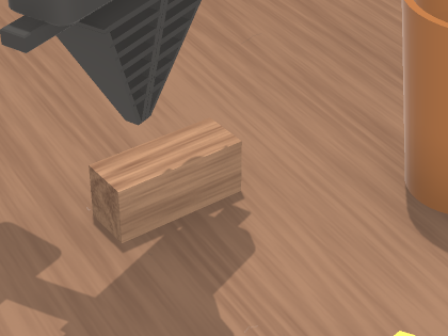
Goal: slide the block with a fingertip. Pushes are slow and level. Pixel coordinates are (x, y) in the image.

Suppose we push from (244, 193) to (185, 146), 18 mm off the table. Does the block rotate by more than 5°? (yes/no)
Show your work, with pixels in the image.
In the image, it goes mostly left.
The center of mass is at (167, 178). Projected to the push's height, it's at (167, 168).
The push's line passes above the center of mass.
Pushing left, above the center of mass, turns it counterclockwise.
Answer: yes
